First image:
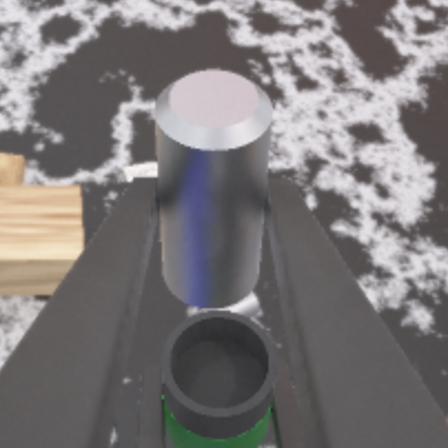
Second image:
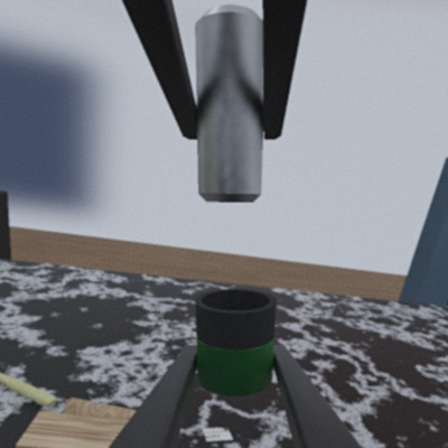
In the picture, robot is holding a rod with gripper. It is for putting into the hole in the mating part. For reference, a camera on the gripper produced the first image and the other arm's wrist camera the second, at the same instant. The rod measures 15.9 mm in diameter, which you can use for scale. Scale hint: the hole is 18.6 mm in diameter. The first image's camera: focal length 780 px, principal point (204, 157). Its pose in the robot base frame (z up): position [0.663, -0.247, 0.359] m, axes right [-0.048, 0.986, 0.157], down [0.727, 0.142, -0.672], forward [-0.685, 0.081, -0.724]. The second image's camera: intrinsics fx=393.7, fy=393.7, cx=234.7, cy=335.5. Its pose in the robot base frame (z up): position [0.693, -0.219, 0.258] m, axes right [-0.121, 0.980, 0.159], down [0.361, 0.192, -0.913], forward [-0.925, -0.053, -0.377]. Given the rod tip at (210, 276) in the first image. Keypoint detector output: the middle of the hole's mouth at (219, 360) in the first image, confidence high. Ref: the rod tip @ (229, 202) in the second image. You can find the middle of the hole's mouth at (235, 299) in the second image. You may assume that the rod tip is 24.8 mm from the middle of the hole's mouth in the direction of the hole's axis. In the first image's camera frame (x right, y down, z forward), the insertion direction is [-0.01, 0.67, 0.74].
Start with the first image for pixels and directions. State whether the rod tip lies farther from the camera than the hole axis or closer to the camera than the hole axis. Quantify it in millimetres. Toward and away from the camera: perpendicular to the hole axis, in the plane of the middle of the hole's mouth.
farther, 2.4 mm
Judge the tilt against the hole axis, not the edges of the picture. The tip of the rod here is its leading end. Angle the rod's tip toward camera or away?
away
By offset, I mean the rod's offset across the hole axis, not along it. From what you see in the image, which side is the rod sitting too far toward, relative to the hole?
The left
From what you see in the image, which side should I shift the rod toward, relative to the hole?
The right
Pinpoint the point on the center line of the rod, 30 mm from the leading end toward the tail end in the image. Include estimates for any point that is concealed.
(213, 145)
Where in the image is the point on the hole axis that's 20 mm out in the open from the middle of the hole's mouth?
(221, 304)
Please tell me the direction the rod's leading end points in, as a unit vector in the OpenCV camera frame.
[0.00, 0.72, 0.70]
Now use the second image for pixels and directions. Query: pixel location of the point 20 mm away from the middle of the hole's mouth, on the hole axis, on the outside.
(236, 223)
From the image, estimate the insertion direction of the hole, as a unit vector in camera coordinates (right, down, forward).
[-0.01, 0.92, 0.39]
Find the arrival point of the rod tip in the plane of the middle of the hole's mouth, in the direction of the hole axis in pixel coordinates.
(229, 296)
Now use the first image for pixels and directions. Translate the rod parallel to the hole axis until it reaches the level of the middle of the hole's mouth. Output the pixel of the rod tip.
(209, 348)
